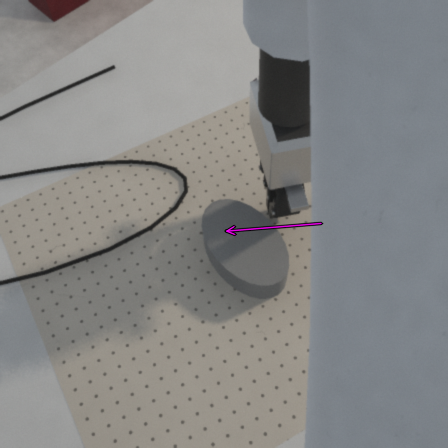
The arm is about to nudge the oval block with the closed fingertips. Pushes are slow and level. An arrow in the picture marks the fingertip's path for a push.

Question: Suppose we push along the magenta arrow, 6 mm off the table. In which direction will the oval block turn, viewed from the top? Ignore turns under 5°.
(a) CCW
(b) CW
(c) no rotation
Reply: a
